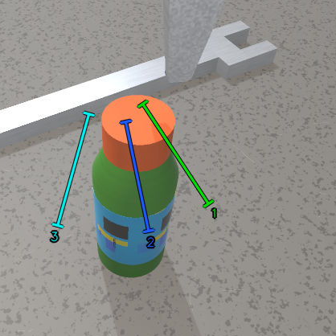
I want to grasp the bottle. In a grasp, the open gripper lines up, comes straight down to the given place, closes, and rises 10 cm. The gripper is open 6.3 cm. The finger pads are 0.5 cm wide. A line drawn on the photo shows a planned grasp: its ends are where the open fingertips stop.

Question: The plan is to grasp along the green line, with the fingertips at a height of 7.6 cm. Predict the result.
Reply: It slips out as the fingers close.
